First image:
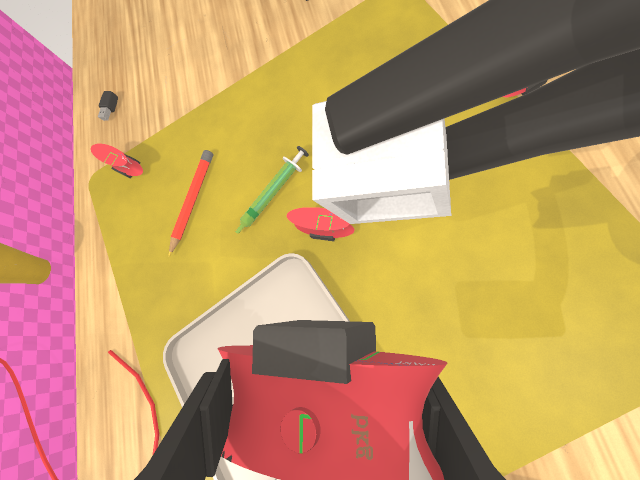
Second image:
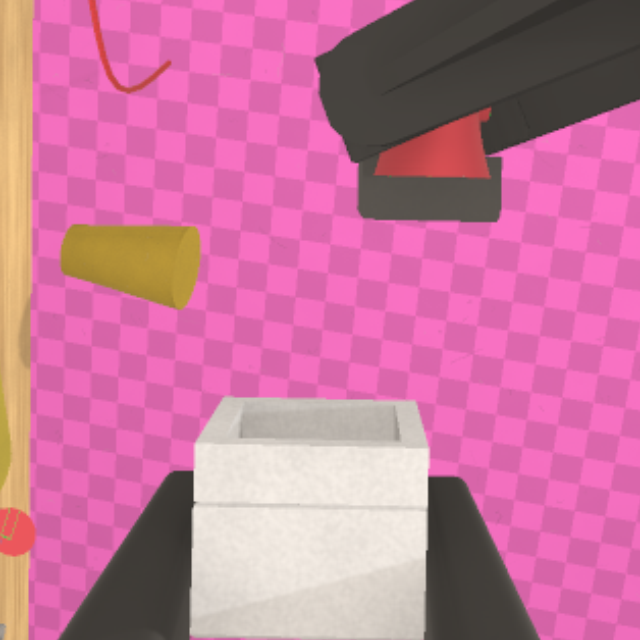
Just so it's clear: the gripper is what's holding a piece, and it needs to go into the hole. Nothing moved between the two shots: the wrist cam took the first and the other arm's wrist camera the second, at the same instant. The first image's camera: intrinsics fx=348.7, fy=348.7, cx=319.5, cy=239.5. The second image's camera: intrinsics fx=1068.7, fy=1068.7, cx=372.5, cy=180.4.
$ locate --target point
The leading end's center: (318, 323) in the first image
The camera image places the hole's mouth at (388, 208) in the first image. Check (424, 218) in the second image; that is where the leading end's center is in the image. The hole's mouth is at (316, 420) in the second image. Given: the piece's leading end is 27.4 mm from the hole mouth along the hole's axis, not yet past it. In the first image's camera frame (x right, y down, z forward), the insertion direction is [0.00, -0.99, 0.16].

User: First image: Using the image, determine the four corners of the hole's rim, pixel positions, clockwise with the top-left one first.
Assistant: (330, 202), (430, 191), (437, 214), (357, 221)
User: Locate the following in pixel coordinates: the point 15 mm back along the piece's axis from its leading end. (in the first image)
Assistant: (318, 398)
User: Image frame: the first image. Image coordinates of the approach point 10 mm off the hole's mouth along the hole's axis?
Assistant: (389, 248)
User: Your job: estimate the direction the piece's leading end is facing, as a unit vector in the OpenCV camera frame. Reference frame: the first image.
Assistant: [0.00, -0.99, 0.16]
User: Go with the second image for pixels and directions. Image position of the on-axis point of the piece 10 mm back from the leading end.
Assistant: (426, 151)
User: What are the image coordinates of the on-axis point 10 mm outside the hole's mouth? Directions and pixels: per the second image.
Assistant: (318, 346)
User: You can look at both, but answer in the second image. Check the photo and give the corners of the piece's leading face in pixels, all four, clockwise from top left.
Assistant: (360, 215), (477, 218), (496, 222), (364, 219)
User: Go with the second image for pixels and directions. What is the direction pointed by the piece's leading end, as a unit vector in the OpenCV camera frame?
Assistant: [-0.03, 1.00, 0.00]
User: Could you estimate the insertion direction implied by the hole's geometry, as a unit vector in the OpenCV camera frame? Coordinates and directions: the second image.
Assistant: [-0.03, 1.00, 0.00]
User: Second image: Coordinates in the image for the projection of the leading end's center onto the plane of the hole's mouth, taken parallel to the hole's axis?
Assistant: (419, 403)
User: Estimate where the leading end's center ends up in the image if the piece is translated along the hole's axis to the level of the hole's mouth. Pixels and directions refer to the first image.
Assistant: (318, 198)
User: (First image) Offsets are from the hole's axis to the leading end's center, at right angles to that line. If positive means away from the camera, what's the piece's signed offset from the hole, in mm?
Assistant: -10.7 mm
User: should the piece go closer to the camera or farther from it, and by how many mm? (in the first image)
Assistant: farther from the camera, 10.7 mm
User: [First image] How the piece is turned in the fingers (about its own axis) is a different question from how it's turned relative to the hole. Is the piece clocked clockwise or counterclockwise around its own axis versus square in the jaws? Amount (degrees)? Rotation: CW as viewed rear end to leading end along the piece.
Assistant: 24° counterclockwise
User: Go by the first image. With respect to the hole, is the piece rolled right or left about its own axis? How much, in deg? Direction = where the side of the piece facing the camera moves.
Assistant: 2° left
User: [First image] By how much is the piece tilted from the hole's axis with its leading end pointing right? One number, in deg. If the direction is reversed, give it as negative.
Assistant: 0
